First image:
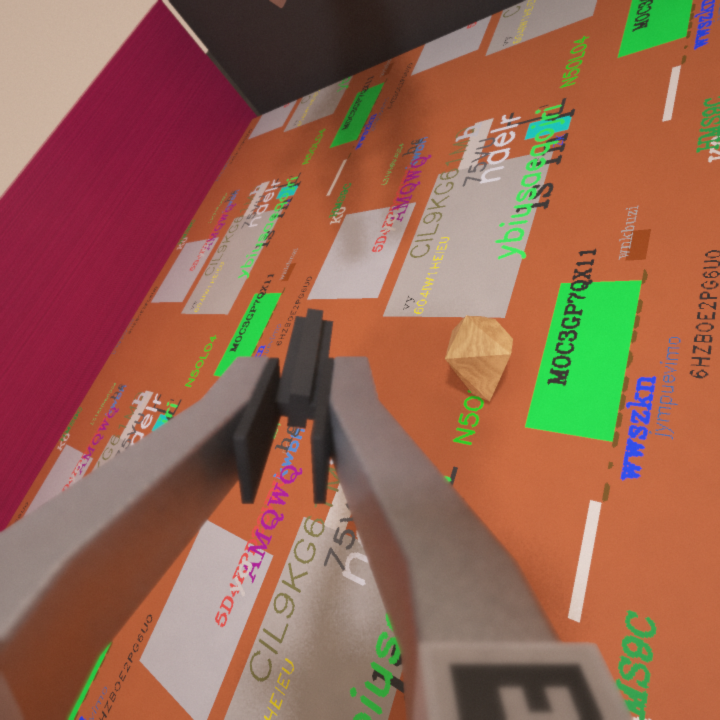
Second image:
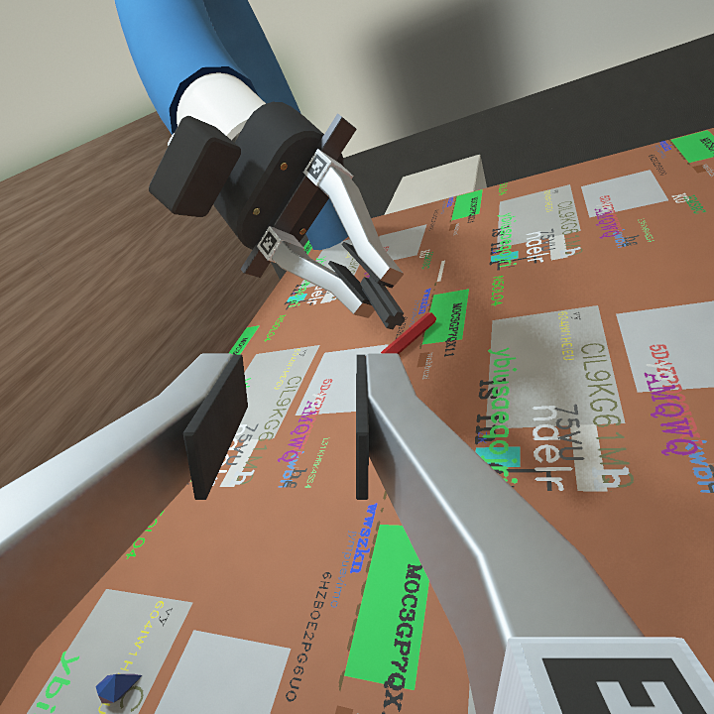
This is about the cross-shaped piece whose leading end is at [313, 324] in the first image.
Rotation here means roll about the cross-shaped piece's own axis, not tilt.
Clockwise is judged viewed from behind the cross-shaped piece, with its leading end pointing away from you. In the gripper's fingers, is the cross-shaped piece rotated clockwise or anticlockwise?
clockwise
